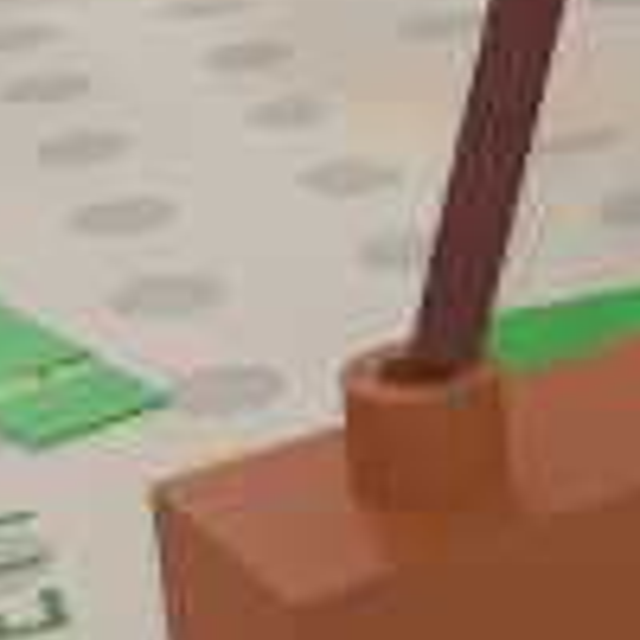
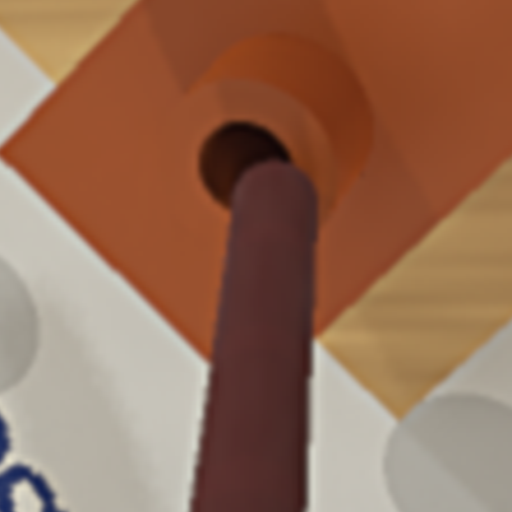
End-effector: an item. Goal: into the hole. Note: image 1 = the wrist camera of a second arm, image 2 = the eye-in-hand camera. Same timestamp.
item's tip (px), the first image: [445, 354]
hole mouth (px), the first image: [420, 369]
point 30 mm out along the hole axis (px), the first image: [387, 7]
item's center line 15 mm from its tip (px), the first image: [486, 175]
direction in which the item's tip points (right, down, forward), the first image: [-0.22, 0.95, 0.23]
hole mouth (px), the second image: [246, 168]
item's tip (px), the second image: [275, 202]
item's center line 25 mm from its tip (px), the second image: [264, 323]
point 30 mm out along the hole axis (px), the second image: [89, 362]
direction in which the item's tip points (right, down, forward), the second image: [0.04, -0.18, 0.98]
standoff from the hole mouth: 2.0 mm
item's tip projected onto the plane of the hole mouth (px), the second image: [284, 191]
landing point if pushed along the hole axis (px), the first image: [447, 378]
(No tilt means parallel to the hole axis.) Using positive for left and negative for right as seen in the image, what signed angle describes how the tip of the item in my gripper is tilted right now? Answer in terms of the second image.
15°
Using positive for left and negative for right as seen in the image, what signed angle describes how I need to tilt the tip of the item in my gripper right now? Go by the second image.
-15°
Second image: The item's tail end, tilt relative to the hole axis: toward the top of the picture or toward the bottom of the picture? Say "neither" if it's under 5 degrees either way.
up
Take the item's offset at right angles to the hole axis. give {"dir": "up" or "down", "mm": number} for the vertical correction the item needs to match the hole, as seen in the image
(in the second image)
{"dir": "up", "mm": 1.3}
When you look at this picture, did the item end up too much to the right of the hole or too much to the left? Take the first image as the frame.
right
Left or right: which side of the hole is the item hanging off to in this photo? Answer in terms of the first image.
right
